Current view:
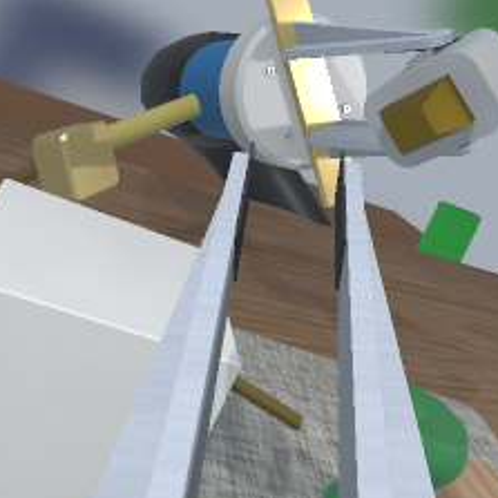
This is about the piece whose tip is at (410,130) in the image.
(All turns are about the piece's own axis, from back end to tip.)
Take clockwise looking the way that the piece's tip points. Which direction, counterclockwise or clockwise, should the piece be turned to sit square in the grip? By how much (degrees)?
18° counterclockwise
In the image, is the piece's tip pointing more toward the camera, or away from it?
toward
